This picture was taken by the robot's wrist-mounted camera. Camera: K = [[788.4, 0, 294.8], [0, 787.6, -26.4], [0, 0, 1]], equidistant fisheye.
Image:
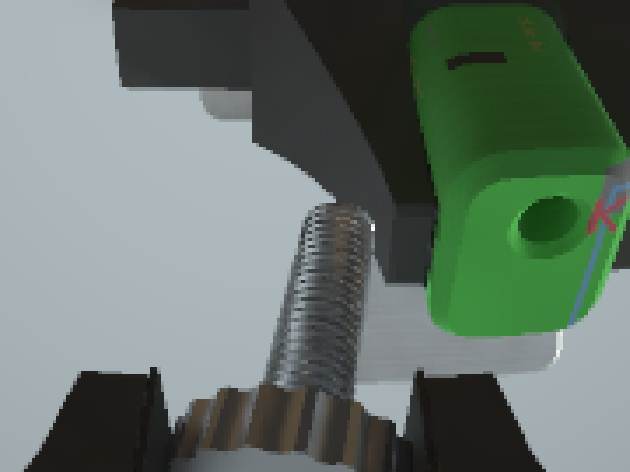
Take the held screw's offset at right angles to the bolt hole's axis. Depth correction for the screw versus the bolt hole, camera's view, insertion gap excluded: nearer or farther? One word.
farther

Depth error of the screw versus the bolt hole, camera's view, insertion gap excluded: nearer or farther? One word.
nearer

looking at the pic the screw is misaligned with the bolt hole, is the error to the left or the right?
to the left

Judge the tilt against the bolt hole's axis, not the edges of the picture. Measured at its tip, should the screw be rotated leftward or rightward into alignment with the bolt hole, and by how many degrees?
Leftward, 8°

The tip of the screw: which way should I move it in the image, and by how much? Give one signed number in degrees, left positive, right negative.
8°

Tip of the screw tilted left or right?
Right

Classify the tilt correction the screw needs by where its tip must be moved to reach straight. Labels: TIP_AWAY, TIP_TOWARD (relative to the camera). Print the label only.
TIP_TOWARD

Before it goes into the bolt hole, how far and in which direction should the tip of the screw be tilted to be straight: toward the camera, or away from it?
6° toward the camera

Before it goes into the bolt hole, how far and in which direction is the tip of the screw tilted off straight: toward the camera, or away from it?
6° away from the camera
